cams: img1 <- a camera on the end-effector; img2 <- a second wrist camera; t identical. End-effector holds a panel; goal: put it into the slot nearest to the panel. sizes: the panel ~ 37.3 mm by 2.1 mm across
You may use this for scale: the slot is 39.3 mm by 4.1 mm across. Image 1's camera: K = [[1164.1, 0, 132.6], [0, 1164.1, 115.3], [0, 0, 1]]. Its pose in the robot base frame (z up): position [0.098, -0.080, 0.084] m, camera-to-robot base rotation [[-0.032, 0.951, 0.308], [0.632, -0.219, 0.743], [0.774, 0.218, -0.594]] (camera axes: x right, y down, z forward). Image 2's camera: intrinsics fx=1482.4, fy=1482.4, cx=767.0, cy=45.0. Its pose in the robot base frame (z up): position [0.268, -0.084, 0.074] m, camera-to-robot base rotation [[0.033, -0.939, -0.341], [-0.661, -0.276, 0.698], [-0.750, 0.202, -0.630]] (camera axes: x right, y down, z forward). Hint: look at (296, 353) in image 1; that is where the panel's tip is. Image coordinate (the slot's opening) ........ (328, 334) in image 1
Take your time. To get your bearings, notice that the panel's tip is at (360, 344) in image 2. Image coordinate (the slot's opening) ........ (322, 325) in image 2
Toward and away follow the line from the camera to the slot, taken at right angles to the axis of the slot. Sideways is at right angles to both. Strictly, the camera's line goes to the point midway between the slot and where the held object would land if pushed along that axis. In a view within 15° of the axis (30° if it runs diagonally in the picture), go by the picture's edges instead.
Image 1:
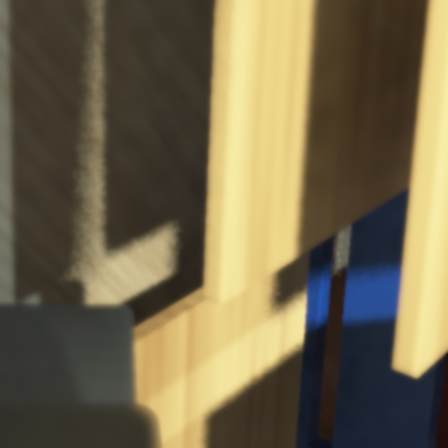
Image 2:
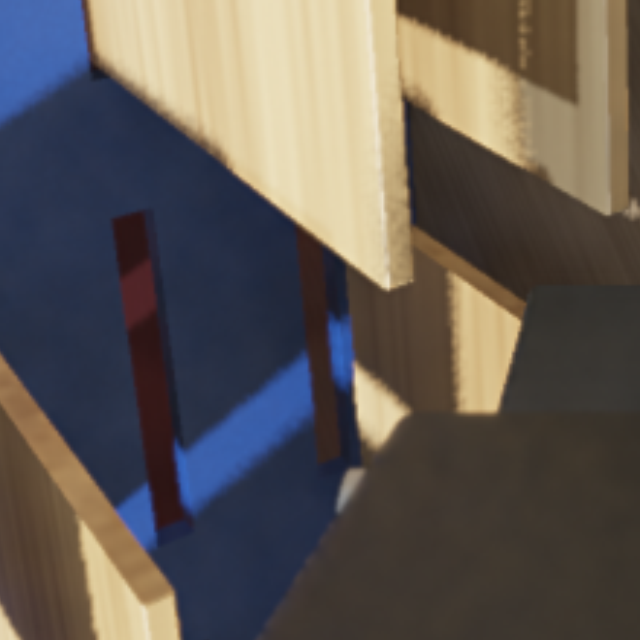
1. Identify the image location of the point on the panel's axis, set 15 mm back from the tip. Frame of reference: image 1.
(236, 397)
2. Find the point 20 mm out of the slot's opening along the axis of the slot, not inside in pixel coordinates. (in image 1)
(252, 392)
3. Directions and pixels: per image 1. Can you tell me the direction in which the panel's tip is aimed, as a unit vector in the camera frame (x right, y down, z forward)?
[0.63, -0.24, 0.74]
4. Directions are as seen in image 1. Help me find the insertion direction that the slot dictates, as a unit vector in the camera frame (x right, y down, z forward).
[0.63, -0.24, 0.74]
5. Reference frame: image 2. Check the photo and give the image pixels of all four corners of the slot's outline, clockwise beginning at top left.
(289, 170), (325, 160), (352, 467), (319, 480)
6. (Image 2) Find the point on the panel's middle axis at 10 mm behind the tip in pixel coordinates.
(405, 382)
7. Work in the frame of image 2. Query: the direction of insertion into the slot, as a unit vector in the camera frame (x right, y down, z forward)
[-0.66, -0.25, 0.71]
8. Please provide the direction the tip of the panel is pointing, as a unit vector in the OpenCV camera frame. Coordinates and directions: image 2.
[-0.66, -0.25, 0.71]
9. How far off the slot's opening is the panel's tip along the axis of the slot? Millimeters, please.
7.0 mm
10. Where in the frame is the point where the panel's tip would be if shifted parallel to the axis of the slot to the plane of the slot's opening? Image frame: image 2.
(331, 319)
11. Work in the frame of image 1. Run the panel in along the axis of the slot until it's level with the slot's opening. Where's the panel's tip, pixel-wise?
(321, 334)
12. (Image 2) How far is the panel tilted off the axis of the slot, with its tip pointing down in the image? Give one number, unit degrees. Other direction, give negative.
0
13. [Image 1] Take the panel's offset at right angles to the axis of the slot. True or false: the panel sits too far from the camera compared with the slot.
True
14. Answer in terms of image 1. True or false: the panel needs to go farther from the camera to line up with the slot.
False
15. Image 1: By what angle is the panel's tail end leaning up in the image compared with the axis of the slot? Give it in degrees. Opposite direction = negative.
0
